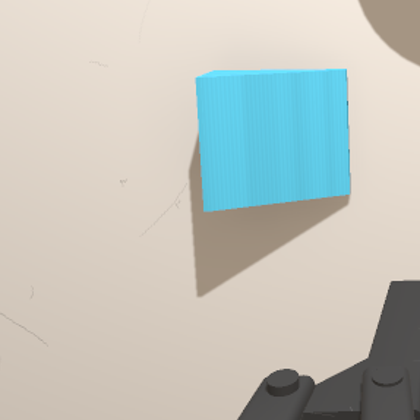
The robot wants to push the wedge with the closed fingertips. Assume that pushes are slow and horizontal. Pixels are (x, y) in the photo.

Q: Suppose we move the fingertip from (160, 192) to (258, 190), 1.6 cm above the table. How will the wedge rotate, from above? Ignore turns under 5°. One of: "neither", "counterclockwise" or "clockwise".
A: counterclockwise
